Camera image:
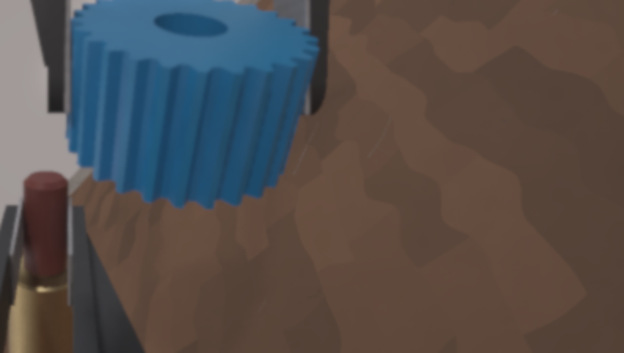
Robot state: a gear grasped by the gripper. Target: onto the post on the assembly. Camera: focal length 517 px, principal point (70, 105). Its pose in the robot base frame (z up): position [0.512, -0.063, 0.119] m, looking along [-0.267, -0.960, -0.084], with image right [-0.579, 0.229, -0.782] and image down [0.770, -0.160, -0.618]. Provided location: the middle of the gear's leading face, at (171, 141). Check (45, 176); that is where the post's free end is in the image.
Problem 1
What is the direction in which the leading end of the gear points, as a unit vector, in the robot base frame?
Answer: [0.58, -0.60, -0.55]
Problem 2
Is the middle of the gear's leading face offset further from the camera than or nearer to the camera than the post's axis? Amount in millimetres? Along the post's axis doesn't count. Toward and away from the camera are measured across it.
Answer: 23.9 mm nearer
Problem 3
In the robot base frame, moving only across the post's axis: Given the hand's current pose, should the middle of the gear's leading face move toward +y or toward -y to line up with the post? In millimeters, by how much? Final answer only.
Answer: 28.4 mm -y
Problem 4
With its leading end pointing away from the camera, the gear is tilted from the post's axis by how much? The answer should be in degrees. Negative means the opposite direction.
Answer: 15
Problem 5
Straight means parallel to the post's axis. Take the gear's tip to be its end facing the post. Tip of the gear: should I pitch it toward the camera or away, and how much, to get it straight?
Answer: Toward, 15°
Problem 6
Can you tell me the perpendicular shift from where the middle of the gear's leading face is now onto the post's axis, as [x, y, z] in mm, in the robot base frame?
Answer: [2.6, -28.4, 20.0]
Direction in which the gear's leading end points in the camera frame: [-0.05, 0.88, 0.46]
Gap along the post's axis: 16.4 mm
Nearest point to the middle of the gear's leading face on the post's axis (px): (46, 108)
